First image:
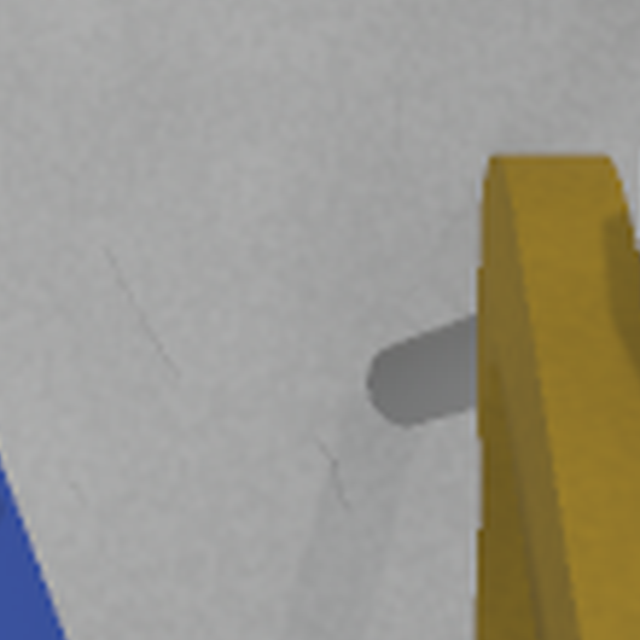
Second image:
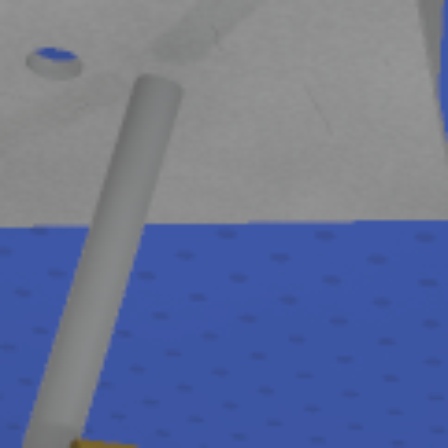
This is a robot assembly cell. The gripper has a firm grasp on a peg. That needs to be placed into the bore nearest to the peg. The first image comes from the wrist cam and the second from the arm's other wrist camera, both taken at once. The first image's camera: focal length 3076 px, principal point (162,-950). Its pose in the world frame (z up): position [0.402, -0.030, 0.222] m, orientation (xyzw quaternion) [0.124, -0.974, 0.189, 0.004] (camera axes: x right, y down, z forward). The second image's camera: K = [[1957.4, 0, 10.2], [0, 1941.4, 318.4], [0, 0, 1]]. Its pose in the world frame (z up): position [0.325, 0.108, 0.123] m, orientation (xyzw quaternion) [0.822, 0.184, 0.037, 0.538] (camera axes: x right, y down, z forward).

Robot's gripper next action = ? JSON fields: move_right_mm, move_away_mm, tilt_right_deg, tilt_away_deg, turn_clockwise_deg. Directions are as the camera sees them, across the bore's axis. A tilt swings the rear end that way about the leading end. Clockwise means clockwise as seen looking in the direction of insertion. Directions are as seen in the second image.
{"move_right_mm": -9.5, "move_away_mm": 3.1, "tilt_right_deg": 9, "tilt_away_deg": -6, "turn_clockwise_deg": 0}
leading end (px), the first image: (405,384)
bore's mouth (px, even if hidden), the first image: (552,311)
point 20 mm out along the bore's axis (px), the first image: (617,315)
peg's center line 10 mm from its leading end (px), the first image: (452,368)
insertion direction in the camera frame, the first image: [-0.06, 0.37, 0.93]
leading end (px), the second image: (159,87)
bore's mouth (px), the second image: (54,64)
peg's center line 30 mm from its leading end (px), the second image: (65,397)
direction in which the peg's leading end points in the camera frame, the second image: [0.29, -0.90, 0.32]
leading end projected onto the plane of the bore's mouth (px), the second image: (162,59)
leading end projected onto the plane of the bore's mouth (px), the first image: (398,382)
